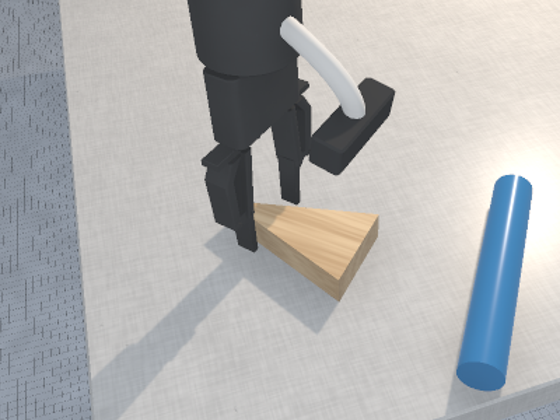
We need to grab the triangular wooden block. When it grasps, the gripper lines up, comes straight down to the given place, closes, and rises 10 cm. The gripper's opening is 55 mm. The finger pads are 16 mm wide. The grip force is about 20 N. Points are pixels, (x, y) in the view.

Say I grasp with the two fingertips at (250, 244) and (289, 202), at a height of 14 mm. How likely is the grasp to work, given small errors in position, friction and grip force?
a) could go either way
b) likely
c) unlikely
b
